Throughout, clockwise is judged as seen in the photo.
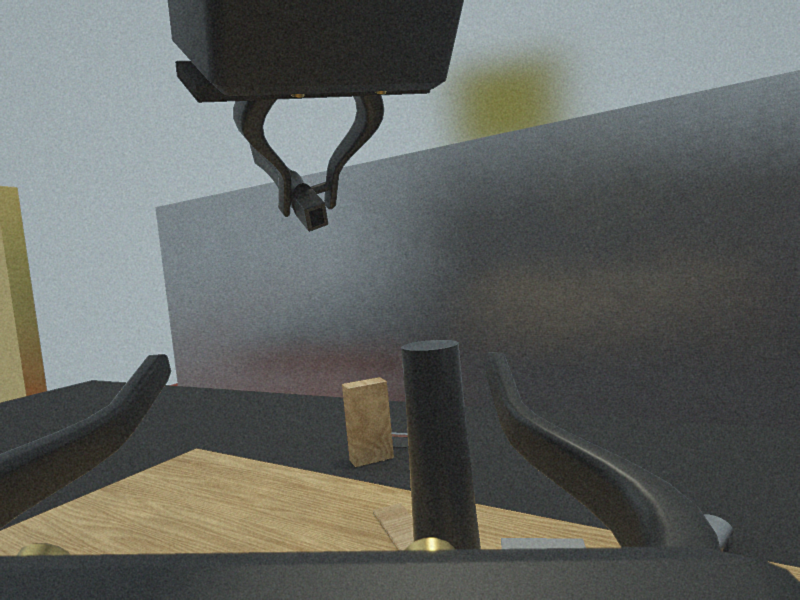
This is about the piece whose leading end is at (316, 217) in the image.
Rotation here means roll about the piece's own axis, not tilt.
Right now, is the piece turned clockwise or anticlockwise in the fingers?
anticlockwise
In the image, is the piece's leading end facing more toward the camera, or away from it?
toward
